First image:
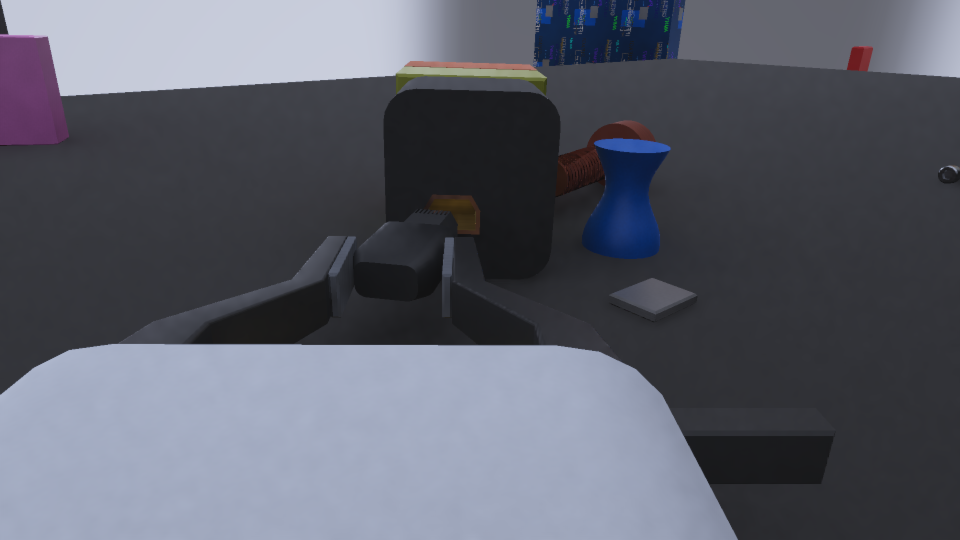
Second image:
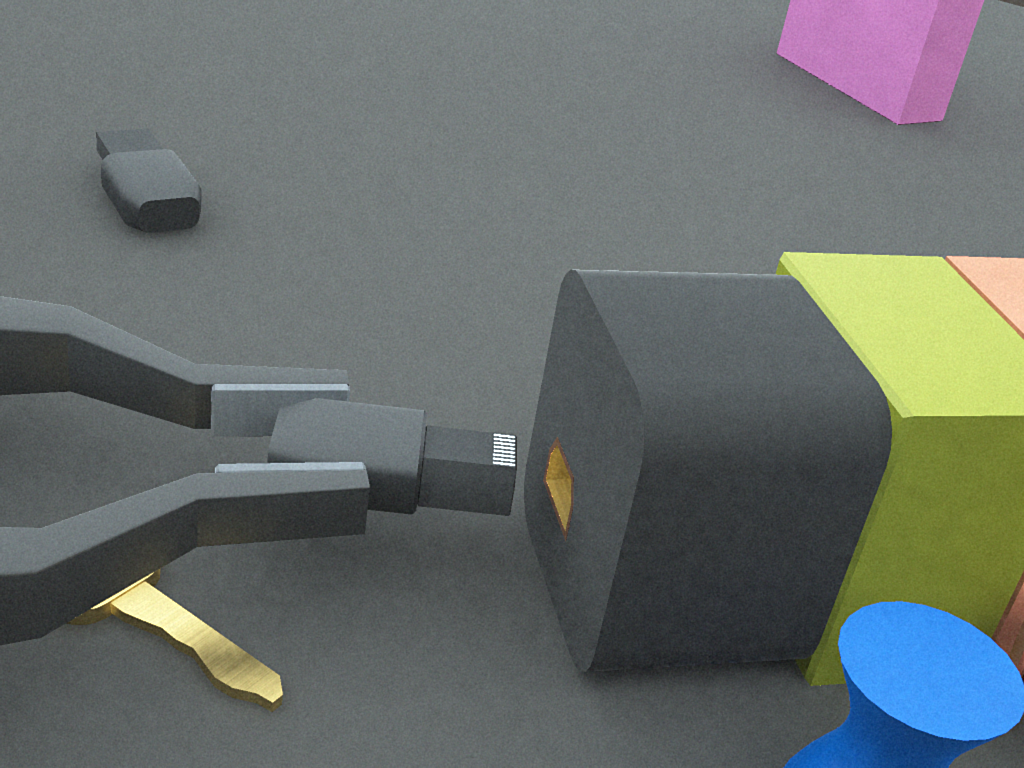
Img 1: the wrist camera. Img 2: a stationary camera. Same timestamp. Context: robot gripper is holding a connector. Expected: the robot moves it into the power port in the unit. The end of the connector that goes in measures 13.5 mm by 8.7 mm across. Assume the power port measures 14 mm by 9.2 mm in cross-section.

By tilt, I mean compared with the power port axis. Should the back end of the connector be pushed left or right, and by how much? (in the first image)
Right, 12°

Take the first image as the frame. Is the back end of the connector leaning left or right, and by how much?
Left, 12°

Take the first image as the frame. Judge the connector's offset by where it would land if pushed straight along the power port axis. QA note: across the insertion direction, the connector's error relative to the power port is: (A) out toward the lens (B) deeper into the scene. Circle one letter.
B

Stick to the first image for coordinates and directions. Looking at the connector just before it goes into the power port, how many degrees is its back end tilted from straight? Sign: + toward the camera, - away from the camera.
-2°

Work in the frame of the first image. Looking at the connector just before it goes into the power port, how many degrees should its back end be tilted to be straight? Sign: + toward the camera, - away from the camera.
+2°

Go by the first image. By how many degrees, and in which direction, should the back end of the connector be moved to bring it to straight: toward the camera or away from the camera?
2°, toward the camera

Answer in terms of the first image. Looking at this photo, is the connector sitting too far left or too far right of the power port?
It's sitting too far left.
